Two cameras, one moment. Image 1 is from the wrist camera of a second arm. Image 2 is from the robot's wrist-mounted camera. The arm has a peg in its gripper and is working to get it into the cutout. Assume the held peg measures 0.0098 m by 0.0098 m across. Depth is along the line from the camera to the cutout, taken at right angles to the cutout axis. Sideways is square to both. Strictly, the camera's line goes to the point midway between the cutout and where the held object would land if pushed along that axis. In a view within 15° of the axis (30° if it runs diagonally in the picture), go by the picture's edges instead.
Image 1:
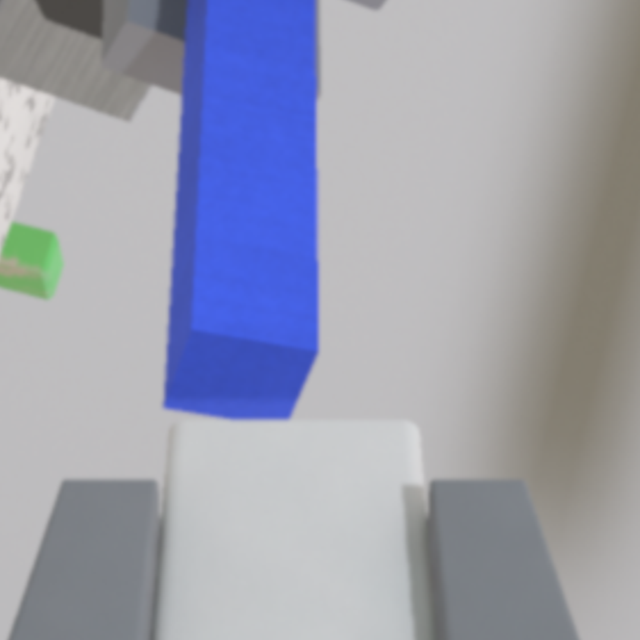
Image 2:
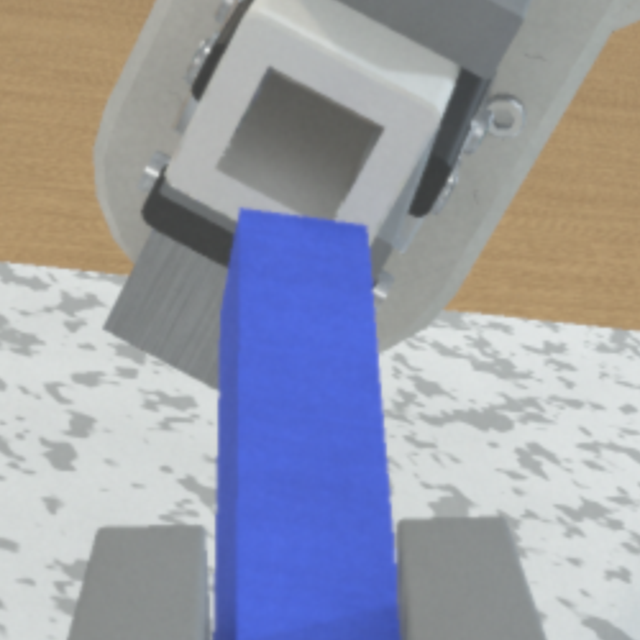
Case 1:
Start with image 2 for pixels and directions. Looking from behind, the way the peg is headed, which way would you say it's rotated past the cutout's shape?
Counterclockwise.

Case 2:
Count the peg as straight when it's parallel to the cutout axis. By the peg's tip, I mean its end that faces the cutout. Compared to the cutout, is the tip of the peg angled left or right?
Left.

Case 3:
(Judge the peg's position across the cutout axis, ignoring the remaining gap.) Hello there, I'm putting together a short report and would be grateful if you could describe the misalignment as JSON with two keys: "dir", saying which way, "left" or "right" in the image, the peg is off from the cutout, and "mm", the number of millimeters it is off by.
{"dir": "right", "mm": 3.8}

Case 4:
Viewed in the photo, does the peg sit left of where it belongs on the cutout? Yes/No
No

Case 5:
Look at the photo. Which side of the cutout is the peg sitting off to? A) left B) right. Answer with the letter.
B

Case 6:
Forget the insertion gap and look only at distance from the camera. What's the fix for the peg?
Move it toward the camera.
